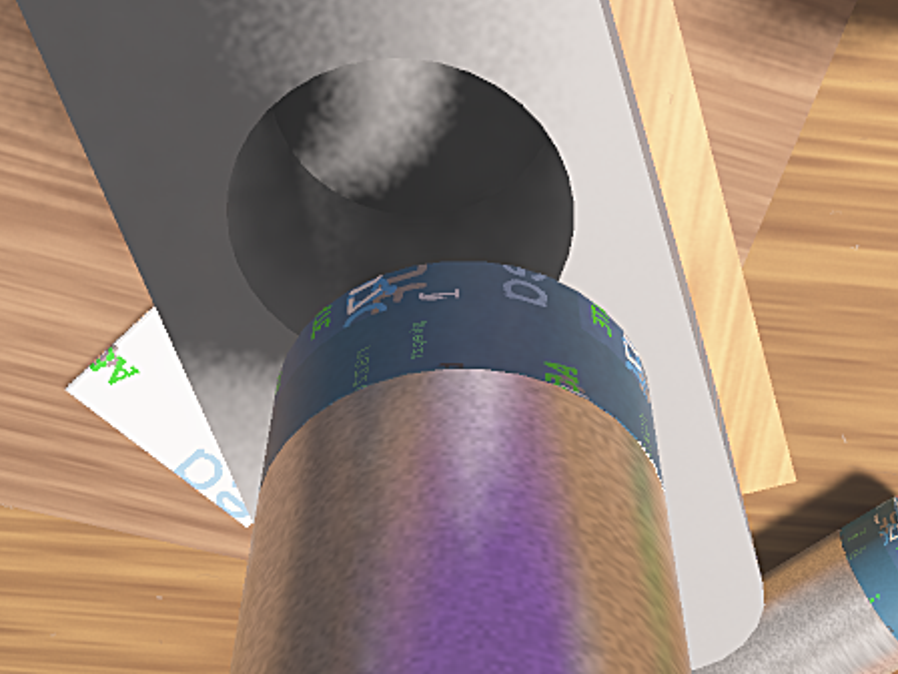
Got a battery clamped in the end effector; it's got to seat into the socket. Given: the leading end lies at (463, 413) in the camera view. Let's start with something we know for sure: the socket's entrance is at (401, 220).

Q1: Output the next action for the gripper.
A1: Swing the battery's rear end 5° toward the viewer, pivoting on its leading end. Shift the battery 6.9 mm to the left and 4.8 mm toward the viewer. Then slide it straight in.
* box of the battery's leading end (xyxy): [275, 259, 649, 550]
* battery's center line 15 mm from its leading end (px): (462, 534)
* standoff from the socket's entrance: 26.9 mm
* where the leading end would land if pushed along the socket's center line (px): (466, 265)
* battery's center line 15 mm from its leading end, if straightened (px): (461, 520)
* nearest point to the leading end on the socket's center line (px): (387, 363)
